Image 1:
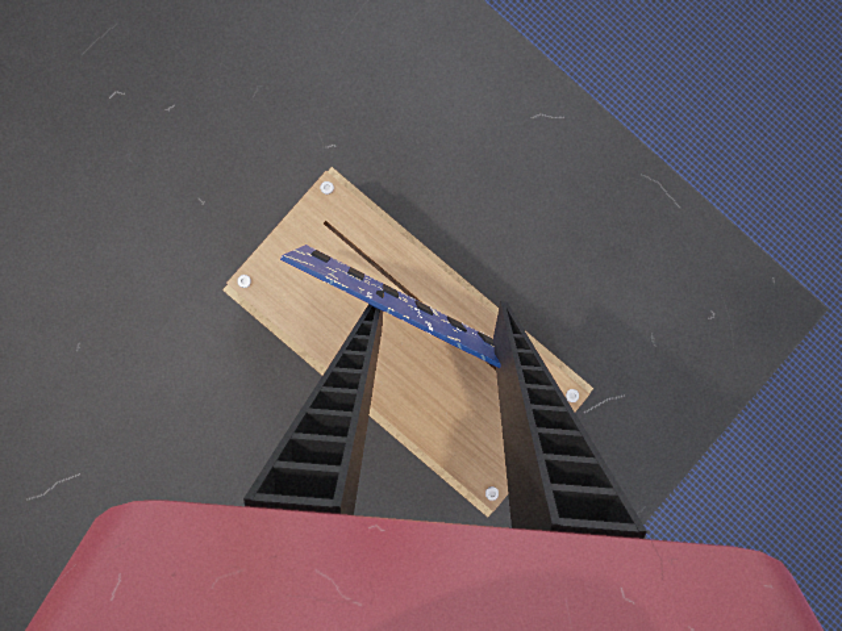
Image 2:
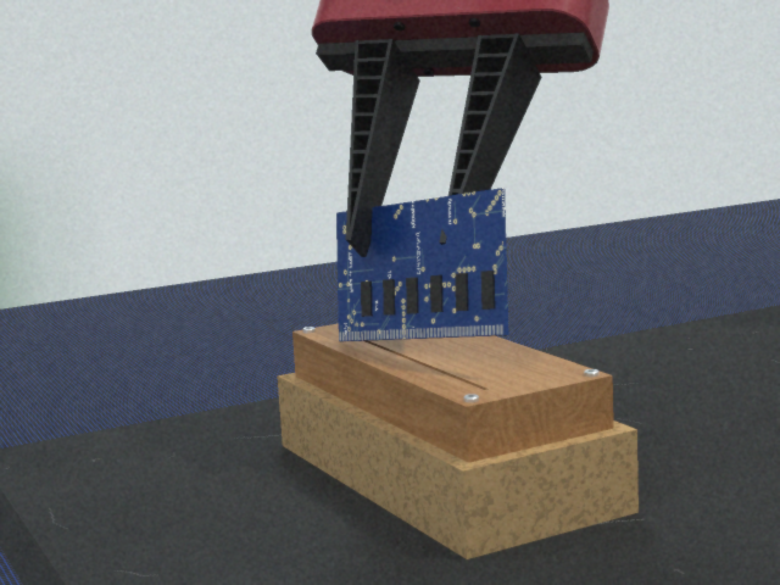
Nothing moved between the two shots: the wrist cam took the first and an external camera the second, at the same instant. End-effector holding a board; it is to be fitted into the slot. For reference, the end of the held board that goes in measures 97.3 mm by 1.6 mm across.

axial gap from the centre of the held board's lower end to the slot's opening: 9.0 mm
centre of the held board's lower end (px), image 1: (415,301)
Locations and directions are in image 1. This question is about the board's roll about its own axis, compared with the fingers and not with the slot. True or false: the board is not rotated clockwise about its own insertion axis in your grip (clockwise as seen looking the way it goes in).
False
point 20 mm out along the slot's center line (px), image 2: (417,313)
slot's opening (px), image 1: (411,296)
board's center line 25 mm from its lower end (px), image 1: (420,312)
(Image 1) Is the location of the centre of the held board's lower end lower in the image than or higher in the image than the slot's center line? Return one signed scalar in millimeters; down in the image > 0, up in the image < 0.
+3.0
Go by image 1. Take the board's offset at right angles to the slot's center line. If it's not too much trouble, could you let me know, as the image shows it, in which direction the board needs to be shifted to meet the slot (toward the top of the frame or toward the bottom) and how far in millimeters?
Toward the top of the frame, 3.0 mm
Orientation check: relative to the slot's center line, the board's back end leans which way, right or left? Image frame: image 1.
right
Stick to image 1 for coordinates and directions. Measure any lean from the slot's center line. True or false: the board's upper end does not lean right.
false
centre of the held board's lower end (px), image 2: (418,338)
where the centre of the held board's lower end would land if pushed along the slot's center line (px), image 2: (419,360)
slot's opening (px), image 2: (420,362)
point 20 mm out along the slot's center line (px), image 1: (412,291)
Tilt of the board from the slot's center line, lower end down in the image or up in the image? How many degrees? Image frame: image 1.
14 degrees up
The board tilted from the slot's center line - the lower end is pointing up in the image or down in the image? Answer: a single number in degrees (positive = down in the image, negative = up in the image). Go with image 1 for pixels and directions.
-14
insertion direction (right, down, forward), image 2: [0.05, 0.98, 0.21]
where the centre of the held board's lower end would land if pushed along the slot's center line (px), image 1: (415,303)
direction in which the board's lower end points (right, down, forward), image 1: [-0.08, -0.19, 0.98]
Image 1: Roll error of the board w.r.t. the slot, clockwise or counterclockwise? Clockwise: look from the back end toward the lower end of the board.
counterclockwise
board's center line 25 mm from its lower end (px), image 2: (416,275)
